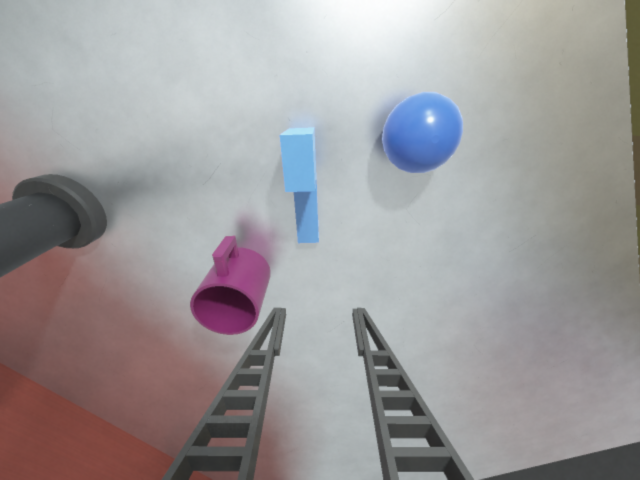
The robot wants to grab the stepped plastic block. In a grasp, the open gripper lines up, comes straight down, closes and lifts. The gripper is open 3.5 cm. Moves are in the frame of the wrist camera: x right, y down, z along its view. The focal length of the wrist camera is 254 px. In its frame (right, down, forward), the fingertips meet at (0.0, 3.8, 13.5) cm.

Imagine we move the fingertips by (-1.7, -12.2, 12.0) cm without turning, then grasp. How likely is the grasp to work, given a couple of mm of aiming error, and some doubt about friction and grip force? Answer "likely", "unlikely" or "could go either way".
likely

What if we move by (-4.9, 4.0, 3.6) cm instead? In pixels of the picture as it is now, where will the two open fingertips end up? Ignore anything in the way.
(220, 356) and (272, 356)

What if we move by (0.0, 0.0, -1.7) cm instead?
(280, 321) and (356, 321)

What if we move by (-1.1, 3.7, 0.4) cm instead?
(266, 376) and (330, 376)

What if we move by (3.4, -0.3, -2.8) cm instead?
(357, 323) and (441, 324)

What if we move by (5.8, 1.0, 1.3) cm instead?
(389, 323) and (449, 323)

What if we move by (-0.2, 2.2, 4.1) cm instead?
(291, 326) and (342, 326)

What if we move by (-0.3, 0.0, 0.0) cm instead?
(280, 311) and (346, 311)

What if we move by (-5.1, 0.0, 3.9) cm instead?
(218, 295) and (269, 295)
